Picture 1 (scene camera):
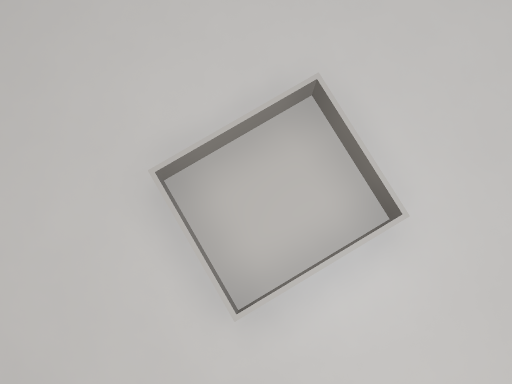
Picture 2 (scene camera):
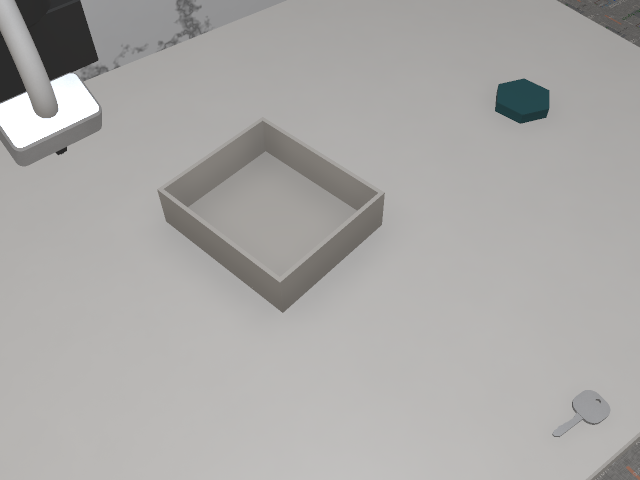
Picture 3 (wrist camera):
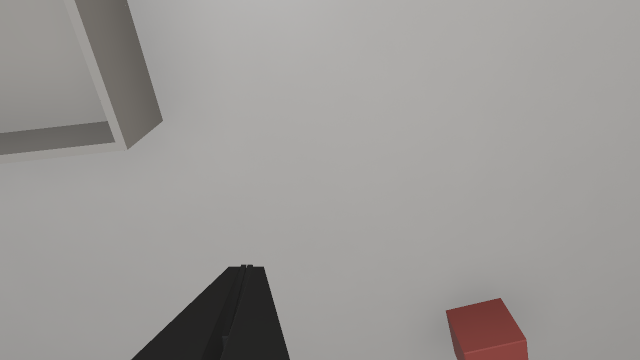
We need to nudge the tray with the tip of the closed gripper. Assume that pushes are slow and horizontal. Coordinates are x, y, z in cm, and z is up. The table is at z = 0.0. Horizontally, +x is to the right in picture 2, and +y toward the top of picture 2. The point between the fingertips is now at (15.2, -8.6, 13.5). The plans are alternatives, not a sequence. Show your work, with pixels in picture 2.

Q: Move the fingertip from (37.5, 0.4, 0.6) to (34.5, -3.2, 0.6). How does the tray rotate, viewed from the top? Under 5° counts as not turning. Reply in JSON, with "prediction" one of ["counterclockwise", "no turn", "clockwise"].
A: Center of mass: (272, 212)
Path: (349, 181) to (318, 209)
Looking along the push, its line passes 2.5 cm left of the center of mass.
Pushing on the left turns it clockwise.
Answer: {"prediction": "clockwise"}

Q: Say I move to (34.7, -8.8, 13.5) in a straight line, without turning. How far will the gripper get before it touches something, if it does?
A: Path of the gripper's tip: (57, 148) to (318, 147)
Height above the table: 13.5 cm to 13.5 cm
Nothing is in the way.
Answer: All the way
